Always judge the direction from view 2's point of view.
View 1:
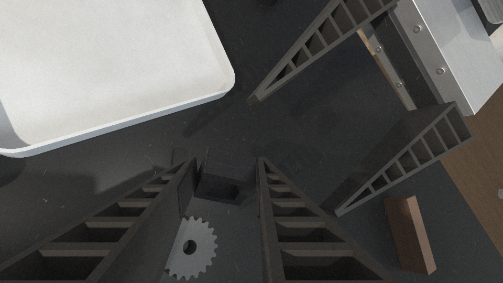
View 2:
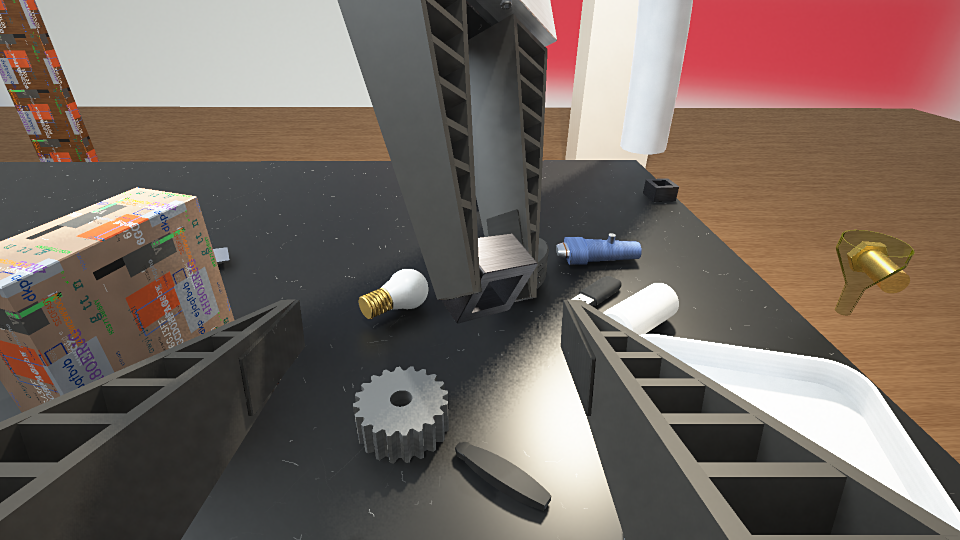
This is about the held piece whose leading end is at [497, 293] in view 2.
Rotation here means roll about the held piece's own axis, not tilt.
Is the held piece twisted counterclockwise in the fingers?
yes
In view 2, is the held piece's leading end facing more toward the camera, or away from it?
toward
